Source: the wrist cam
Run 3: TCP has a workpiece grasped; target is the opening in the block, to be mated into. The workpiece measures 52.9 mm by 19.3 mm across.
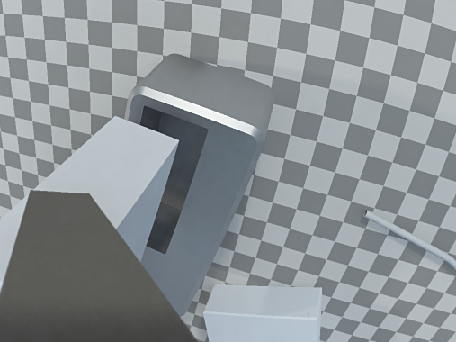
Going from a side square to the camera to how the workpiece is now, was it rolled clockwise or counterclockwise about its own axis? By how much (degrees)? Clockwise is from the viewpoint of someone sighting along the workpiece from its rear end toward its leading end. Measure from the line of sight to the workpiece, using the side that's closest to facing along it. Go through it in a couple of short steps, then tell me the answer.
Across its leading end, its midline runs from (103, 189) to (155, 211)
Square to the camera, that would run from (106, 183) to (152, 217)
So it's rolled about 17° counterclockwise
Final answer: counterclockwise, 17 degrees
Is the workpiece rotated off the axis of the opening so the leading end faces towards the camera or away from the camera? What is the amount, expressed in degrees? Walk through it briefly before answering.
If it were straight, the workpiece would be seen about 43° from end-on
It's seen about 40° from end-on
Its rear end leans 43 - 40 = 3° towards the camera, so its leading end points away from the camera
Final answer: away, 3 degrees
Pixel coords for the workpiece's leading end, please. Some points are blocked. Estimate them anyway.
(129, 200)
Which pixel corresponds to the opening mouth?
(156, 187)
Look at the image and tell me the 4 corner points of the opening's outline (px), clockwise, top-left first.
(143, 105), (208, 129), (165, 254), (115, 232)
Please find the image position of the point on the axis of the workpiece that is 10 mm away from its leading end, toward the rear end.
(115, 218)
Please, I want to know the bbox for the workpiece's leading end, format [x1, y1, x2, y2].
[91, 117, 177, 267]
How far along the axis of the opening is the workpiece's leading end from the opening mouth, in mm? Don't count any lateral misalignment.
11.7 mm
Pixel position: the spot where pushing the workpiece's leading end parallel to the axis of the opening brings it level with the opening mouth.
(142, 180)
